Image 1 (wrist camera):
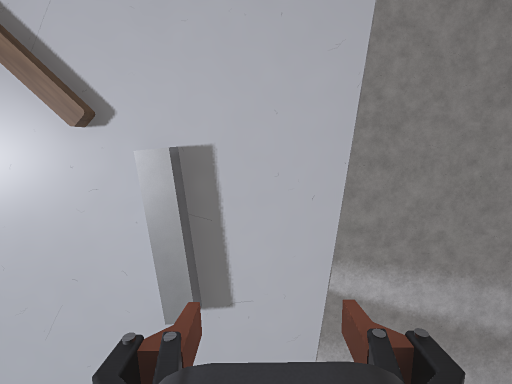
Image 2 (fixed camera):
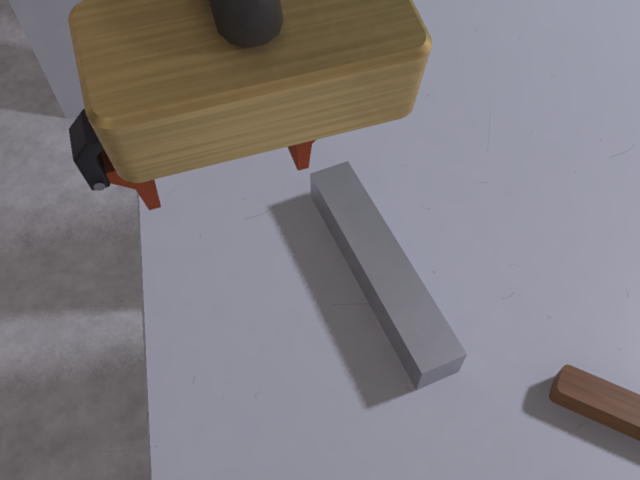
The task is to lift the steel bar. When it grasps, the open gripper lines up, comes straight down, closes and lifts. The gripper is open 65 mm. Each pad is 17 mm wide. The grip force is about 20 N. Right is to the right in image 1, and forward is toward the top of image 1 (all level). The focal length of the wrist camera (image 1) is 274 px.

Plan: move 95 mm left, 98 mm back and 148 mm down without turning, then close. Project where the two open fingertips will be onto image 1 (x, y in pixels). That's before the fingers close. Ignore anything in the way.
(144, 310) and (205, 309)

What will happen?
It swings in the fingers, since they grip too far from its center of mass.

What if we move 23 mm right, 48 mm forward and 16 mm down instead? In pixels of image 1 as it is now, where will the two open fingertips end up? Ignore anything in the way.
(250, 209) and (385, 206)

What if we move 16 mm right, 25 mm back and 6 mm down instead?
(238, 356) and (368, 354)

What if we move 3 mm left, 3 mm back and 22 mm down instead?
(203, 297) and (323, 295)

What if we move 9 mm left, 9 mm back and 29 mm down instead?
(197, 299) and (310, 297)

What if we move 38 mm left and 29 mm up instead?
(79, 370) and (260, 368)

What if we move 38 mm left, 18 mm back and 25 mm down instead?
(145, 318) and (259, 316)

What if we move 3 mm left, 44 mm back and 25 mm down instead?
(207, 358) and (319, 356)

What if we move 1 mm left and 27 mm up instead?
(182, 366) and (361, 364)
